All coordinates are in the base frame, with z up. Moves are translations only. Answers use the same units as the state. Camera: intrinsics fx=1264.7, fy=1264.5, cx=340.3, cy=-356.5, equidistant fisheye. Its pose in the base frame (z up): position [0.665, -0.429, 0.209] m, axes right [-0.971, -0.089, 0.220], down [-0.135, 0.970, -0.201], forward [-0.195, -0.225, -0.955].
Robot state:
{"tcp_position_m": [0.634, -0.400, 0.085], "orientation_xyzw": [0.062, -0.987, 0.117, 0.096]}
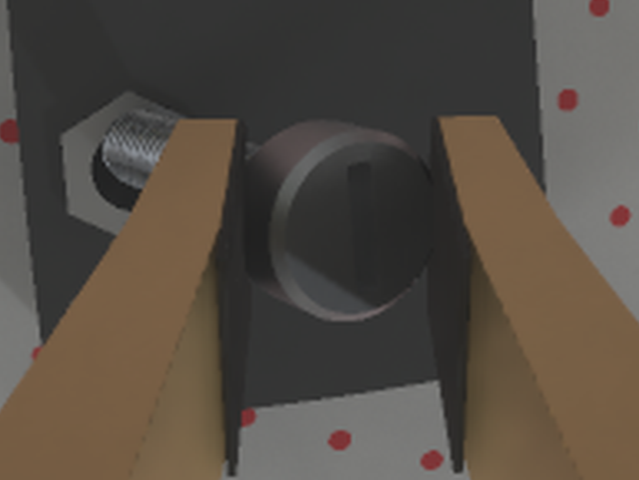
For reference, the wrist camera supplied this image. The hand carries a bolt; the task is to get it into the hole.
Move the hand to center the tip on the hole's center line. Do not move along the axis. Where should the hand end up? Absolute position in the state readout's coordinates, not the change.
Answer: [0.634, -0.397, 0.085]
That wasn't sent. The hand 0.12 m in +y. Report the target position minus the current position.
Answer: [0.000, 0.120, 0.000]
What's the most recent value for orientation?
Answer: [0.062, -0.987, 0.117, 0.096]
